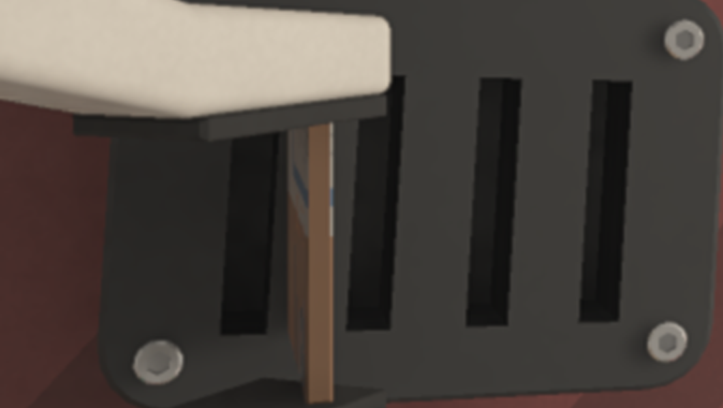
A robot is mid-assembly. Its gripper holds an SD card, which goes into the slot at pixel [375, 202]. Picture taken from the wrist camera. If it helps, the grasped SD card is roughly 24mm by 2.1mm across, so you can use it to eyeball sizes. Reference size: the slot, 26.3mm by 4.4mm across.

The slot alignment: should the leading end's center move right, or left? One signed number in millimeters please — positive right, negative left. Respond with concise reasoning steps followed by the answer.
Leading end at (299, 209), slot at (375, 202)
Gap along the axis ≈ 0.2 mm
Pushed straight in, it lands at (299, 209)
Its miss has a component of 77.0 px left
Scale that way ≈ 10.47 px/mm
Offset = 77.0 / 10.47 = 7.4 mm
Answer: 7.4

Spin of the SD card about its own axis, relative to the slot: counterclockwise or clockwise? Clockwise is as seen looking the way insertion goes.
Counterclockwise
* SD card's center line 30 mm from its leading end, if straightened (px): (318, 258)
